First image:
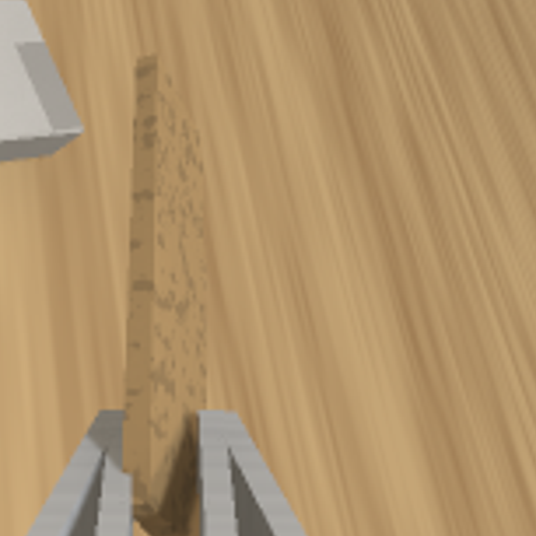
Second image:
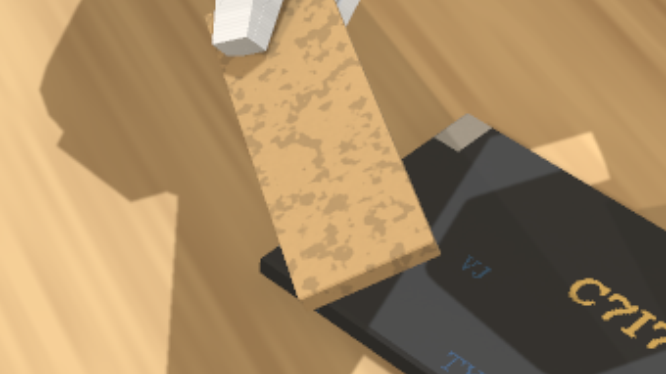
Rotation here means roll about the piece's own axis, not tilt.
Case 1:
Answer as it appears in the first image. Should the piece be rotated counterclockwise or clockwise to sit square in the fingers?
Clockwise
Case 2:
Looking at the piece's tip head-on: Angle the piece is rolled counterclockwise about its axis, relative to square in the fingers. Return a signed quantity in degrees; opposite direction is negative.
-20
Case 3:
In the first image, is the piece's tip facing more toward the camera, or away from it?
Away
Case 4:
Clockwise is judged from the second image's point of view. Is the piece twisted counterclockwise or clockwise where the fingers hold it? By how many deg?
Clockwise, 20°
